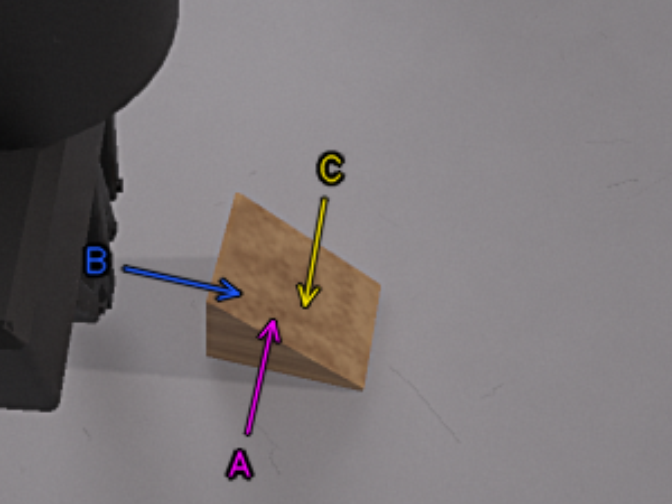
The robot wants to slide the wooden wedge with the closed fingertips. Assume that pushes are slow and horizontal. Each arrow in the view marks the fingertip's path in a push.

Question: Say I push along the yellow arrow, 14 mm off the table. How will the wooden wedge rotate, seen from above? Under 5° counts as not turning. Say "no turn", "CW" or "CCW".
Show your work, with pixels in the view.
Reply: The push goes from (324, 199) to (305, 304).
In the view, it goes mostly down.
The center of mass is at (275, 298).
The push's line passes right of the center of mass.
Pushing down, right of the center of mass, turns it clockwise.
Answer: CW
